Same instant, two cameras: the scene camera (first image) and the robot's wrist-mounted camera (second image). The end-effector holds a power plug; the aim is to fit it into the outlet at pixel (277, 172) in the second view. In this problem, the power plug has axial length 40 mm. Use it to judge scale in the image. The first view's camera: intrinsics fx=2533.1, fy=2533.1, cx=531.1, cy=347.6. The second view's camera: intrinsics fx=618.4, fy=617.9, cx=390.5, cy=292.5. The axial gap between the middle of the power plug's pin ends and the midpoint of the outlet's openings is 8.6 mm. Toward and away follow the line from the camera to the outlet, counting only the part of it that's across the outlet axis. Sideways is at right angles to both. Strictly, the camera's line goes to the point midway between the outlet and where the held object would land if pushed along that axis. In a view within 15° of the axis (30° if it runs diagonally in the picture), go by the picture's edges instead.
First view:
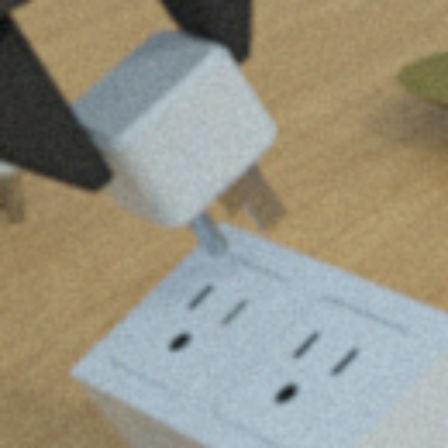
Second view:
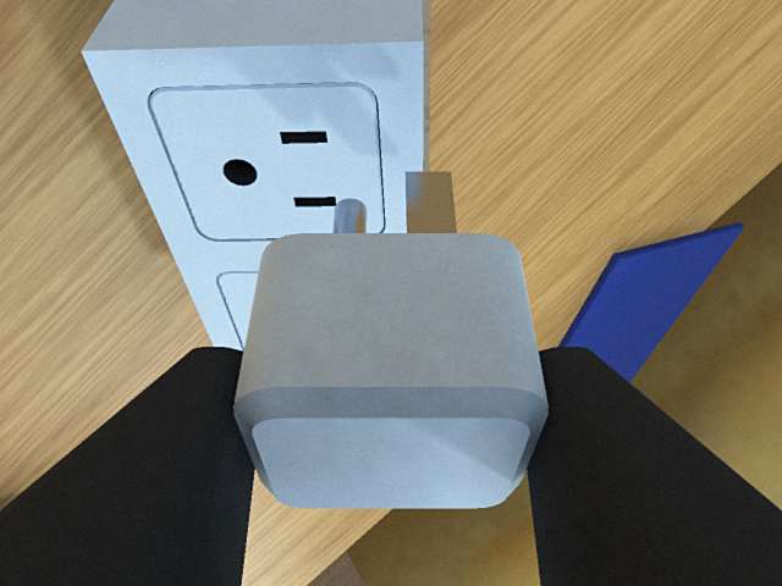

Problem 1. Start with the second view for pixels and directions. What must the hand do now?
Roll the power plug 2° anticlockwise, as seen from its rear end. Move the power plug 18 mm to the left and 3 mm away from the viewer. Then guide it straight in.
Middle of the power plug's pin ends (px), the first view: (240, 231)
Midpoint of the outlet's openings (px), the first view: (200, 322)
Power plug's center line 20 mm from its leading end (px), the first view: (191, 159)
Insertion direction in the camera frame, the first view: [0.43, 0.67, 0.60]
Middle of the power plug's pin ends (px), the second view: (391, 208)
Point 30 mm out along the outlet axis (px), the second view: (245, 325)
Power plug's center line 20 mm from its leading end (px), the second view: (391, 315)
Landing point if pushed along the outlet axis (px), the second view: (391, 170)
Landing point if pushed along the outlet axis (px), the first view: (261, 261)
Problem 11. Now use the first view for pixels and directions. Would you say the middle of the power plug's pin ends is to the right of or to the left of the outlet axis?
Right
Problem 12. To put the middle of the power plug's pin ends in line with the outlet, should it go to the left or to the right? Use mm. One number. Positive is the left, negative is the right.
+17
